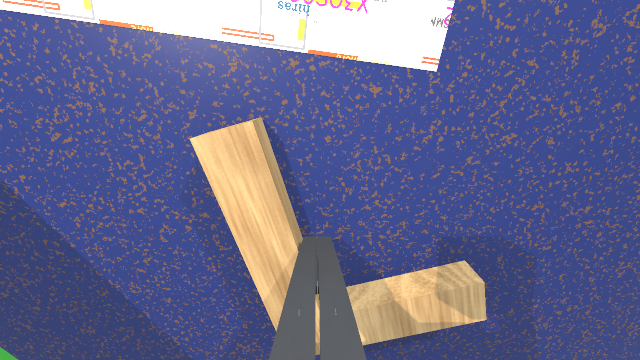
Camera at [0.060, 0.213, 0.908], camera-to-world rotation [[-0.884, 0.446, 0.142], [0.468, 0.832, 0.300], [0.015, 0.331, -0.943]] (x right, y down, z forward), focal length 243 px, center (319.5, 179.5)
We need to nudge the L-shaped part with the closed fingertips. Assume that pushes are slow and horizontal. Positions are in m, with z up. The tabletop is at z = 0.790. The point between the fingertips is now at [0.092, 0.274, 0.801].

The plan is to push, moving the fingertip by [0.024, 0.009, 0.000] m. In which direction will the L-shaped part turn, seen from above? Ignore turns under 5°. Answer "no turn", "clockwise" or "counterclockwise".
counterclockwise

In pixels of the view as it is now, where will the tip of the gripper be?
[285, 270]
